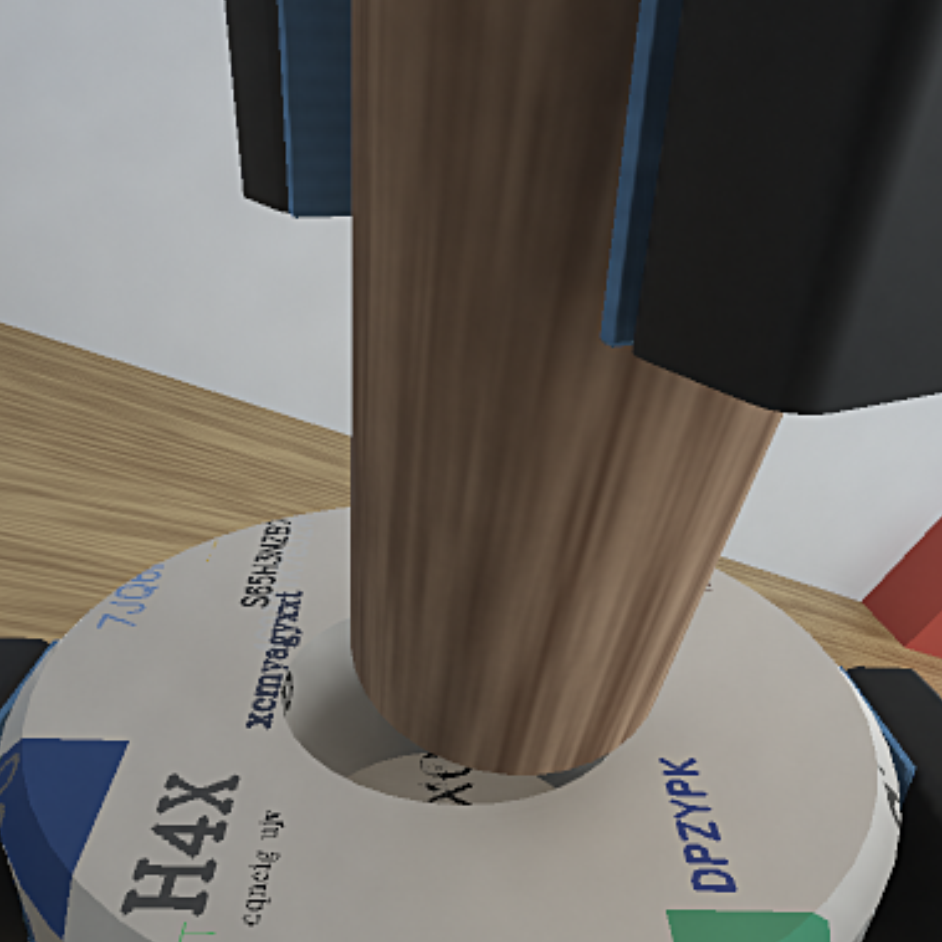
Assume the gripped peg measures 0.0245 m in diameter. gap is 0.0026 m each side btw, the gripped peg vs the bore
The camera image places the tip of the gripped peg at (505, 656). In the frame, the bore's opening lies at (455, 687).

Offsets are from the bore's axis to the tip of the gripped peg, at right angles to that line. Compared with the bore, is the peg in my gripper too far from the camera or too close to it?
It's too close to the camera.
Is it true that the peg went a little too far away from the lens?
No
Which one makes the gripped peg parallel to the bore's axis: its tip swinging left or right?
right
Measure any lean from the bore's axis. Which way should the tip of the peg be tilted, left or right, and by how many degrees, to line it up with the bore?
Right, 4 degrees
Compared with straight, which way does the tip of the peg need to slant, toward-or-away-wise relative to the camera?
Toward the camera
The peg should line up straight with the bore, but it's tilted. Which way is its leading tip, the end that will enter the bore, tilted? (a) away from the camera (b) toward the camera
a
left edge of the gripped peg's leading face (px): (377, 642)
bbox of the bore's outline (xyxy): [281, 600, 627, 804]
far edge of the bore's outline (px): (464, 600)
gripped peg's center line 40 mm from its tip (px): (619, 118)
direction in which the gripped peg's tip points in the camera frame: [-0.10, 0.57, 0.81]
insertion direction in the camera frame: [-0.05, 0.80, 0.60]
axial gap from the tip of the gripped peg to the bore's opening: 5.8 mm
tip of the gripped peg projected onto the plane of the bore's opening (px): (499, 714)
